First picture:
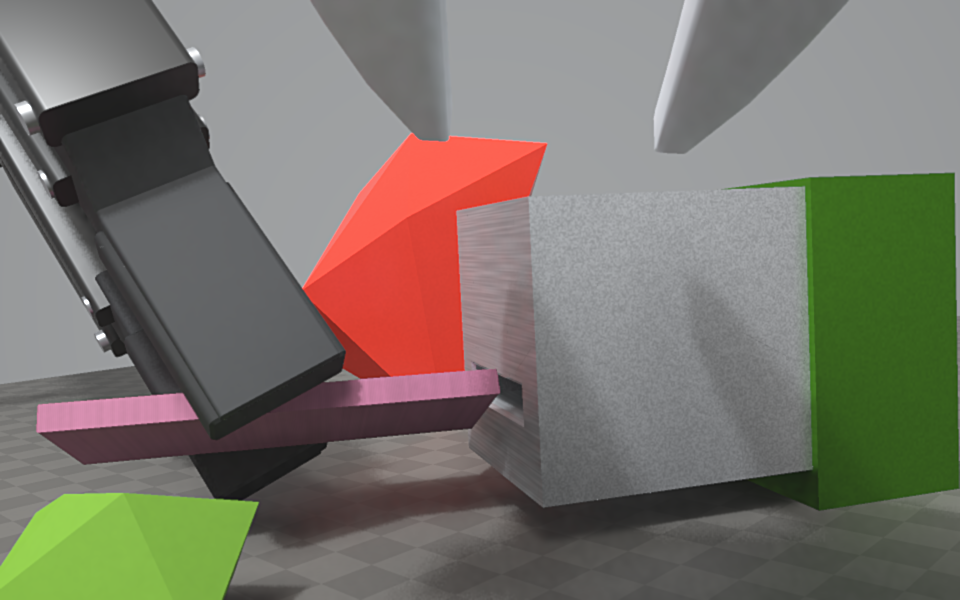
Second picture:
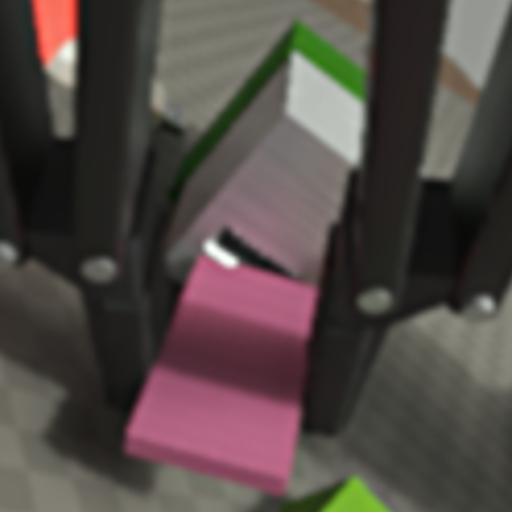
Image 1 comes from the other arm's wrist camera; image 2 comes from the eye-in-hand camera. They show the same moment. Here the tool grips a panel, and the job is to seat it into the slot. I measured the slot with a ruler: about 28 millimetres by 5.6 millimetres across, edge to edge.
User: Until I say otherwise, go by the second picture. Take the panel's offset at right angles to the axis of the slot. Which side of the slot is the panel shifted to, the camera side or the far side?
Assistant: The far side, 0.7 mm.
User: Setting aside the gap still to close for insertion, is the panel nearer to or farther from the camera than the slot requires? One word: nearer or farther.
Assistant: farther
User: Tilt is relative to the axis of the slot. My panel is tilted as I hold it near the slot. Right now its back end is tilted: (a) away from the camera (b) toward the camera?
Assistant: b
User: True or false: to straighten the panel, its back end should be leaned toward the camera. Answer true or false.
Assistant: false
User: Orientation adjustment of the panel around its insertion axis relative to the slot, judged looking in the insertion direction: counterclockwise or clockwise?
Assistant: clockwise
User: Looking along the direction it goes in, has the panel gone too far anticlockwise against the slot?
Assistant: Yes
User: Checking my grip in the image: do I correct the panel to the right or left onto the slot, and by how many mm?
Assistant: Right, 2.3 mm
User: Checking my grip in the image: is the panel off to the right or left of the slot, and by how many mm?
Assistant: Left, 2.3 mm
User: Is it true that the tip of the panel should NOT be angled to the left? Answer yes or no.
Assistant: no
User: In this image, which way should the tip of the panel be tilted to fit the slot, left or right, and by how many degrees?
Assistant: Left, 3 degrees
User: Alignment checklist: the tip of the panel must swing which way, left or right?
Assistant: left
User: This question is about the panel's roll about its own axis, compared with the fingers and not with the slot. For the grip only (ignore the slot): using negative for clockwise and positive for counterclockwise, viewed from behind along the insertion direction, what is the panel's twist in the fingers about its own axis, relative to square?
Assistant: -8°
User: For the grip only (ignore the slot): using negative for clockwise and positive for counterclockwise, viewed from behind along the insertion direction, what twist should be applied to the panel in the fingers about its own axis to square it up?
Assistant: 8°
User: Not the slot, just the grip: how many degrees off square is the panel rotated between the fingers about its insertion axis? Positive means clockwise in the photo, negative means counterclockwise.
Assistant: 8°
